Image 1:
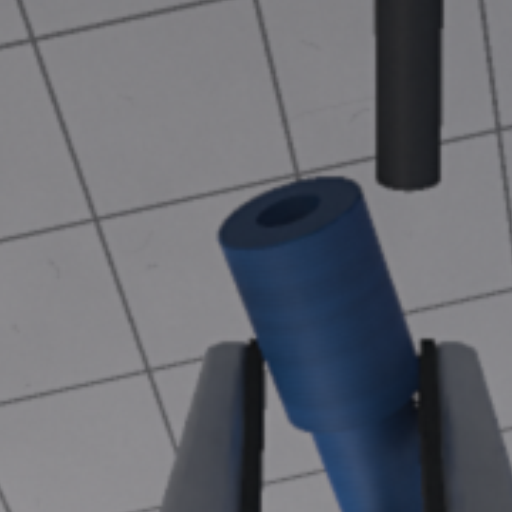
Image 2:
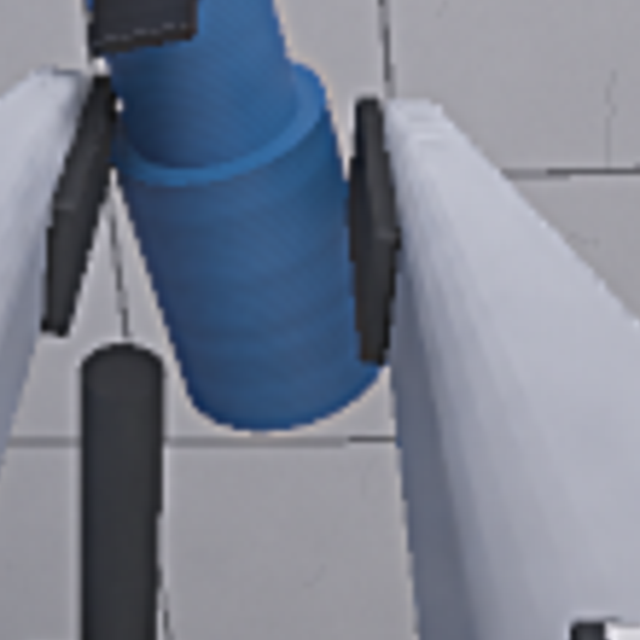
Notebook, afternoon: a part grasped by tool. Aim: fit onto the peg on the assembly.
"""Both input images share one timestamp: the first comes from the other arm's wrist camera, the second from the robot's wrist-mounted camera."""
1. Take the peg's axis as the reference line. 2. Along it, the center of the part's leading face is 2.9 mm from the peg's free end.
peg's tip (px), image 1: (408, 178)
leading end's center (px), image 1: (288, 210)
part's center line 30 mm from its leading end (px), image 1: (372, 443)
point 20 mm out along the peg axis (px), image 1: (407, 347)
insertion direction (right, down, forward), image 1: [0.00, -0.86, -0.51]
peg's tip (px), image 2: (123, 371)
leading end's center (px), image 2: (287, 363)
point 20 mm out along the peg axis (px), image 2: (129, 158)
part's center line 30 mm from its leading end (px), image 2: (190, 34)
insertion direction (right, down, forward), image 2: [-0.08, 0.84, 0.54]
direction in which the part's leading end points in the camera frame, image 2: [0.21, 0.82, 0.54]
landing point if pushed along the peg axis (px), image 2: (285, 392)
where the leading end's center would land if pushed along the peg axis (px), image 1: (287, 184)
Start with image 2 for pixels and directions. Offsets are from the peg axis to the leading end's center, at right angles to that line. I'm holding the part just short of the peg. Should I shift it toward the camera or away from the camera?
I should shift it away from the camera.
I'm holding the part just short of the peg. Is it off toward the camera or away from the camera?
It's off toward the camera.
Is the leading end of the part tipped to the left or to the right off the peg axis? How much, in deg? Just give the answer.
right, 17°
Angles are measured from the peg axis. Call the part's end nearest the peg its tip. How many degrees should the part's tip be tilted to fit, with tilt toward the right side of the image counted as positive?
-17°
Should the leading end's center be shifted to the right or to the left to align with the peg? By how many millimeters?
left, 13 mm
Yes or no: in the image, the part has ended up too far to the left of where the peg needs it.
No
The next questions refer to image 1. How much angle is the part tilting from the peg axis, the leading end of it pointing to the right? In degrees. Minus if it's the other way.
-17
